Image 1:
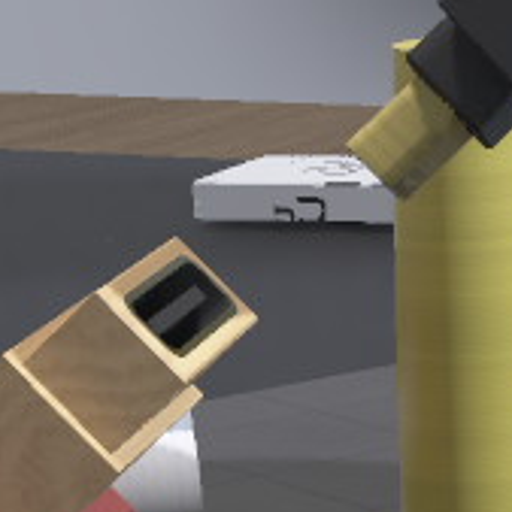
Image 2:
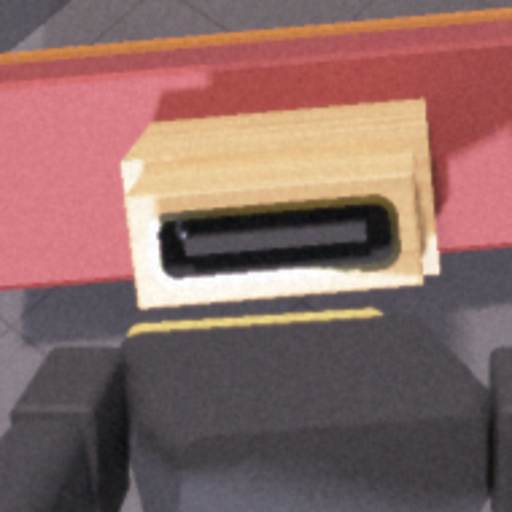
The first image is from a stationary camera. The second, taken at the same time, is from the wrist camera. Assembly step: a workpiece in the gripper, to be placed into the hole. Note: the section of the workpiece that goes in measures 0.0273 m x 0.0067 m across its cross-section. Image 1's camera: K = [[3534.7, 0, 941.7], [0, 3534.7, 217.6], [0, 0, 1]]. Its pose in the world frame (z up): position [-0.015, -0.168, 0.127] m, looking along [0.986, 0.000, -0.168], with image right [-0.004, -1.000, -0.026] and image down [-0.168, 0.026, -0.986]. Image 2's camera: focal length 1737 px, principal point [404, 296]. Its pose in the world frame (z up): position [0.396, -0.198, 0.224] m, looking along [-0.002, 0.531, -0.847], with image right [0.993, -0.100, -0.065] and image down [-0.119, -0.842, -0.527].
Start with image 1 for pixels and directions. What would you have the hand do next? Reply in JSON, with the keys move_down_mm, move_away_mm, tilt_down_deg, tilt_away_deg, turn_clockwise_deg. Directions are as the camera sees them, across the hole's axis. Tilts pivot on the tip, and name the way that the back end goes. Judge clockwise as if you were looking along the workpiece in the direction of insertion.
{"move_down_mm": -4.6, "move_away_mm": 0.5, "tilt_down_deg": 0, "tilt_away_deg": -14, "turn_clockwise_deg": -5}

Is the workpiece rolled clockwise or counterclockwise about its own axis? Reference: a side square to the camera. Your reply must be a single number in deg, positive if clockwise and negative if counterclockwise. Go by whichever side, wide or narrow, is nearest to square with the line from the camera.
6
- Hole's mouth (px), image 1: [182, 304]
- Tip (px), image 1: [375, 175]
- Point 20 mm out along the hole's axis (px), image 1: [304, 186]
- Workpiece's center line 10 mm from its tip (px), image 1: [439, 113]
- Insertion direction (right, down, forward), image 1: [-0.72, 0.67, 0.14]
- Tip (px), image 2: [257, 346]
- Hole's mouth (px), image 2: [274, 241]
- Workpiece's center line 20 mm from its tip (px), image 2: [291, 403]
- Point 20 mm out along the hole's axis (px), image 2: [261, 286]
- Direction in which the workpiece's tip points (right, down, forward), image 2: [-0.24, -0.25, 0.94]
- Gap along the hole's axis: 26.9 mm
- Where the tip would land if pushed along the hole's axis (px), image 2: [275, 278]
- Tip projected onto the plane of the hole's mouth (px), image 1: [209, 334]
